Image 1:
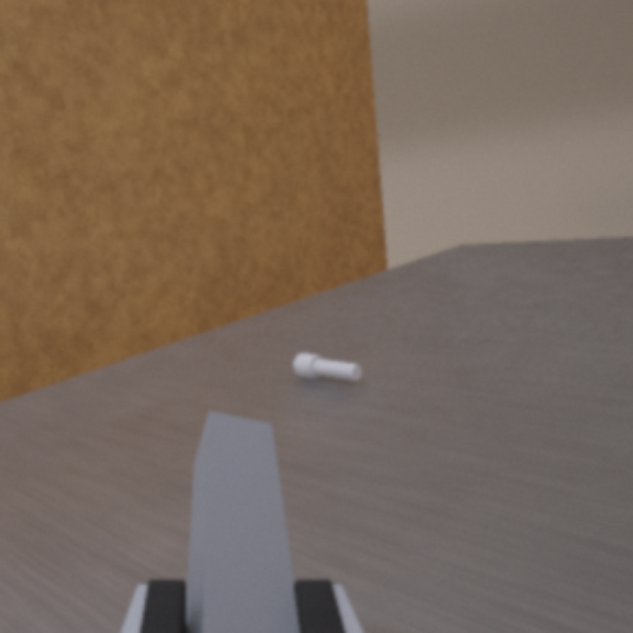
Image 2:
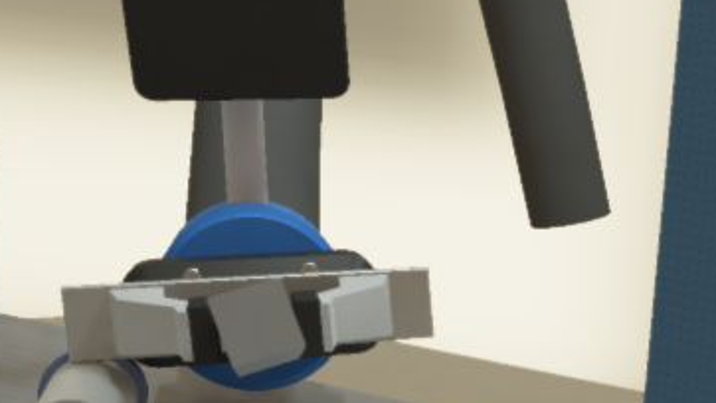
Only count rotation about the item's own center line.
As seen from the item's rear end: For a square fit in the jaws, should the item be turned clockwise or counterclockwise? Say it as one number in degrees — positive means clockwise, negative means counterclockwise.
-14
